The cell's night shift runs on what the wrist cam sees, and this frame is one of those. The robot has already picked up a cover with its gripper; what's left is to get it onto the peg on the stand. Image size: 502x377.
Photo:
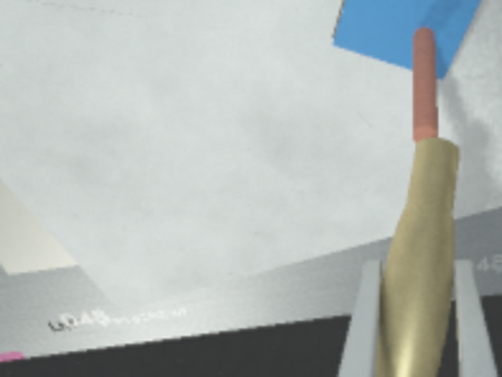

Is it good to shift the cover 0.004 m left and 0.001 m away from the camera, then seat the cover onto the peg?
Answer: Not yet. Swing the cover's rear end 9° right and 17° towards the camera, pivoting on its leading end. Then make that move, and push it straight on.
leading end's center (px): (438, 149)
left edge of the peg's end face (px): (412, 136)
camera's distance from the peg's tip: 19.2 cm
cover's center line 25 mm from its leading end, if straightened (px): (440, 206)
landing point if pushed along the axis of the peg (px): (437, 134)
